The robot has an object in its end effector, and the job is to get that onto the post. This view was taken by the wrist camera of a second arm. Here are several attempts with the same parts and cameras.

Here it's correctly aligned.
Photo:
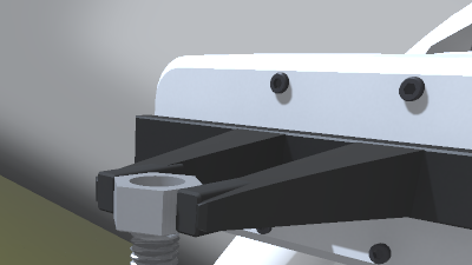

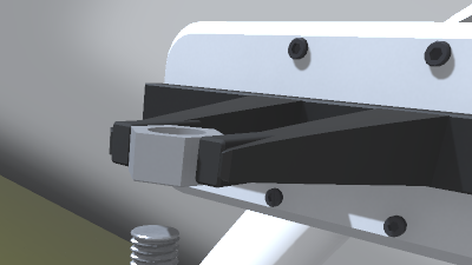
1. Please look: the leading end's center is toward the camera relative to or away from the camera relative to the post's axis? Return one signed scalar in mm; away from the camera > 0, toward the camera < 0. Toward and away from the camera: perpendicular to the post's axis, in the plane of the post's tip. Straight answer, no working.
-1

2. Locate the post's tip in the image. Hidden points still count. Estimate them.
(155, 230)

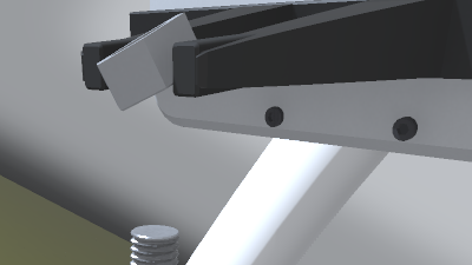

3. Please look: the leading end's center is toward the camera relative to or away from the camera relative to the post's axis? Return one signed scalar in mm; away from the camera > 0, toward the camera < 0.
-4

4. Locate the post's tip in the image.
(155, 230)

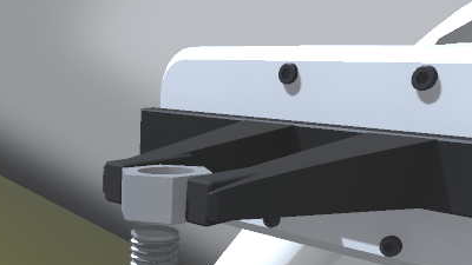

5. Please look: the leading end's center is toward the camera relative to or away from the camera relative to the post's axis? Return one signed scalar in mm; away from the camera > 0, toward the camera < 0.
-2

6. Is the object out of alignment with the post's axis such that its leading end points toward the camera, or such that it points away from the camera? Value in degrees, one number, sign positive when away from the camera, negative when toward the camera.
-3

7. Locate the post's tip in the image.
(155, 230)

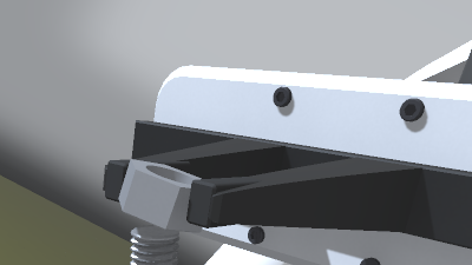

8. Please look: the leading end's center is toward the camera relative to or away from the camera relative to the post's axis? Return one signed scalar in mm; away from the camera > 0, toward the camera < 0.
2

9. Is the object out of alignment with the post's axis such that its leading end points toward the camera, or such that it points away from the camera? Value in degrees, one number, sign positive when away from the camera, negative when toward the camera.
0

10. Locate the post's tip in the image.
(155, 230)

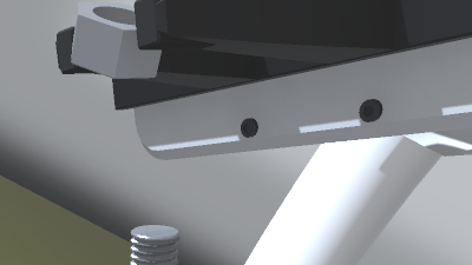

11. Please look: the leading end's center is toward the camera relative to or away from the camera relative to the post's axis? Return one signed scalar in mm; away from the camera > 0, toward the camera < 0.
8

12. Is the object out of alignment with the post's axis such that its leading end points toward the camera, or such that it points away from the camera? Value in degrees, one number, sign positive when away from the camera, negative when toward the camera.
15

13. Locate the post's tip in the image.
(155, 230)

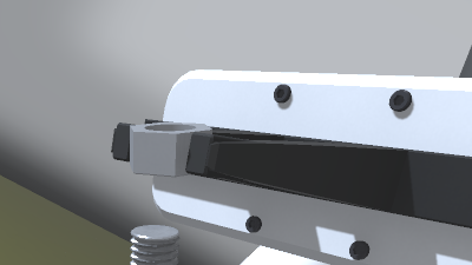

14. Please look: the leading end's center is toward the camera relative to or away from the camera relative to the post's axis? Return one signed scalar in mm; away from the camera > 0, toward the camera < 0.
16

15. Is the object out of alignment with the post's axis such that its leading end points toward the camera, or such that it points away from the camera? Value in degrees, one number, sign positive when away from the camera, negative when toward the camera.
1

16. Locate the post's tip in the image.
(155, 230)

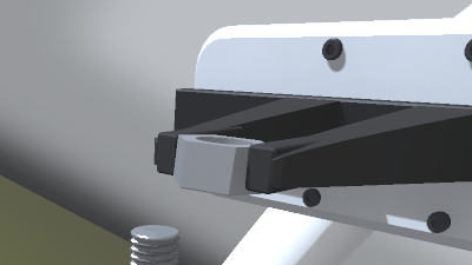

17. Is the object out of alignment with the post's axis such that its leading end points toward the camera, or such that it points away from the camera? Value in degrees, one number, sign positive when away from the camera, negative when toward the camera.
-1

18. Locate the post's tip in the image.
(155, 230)
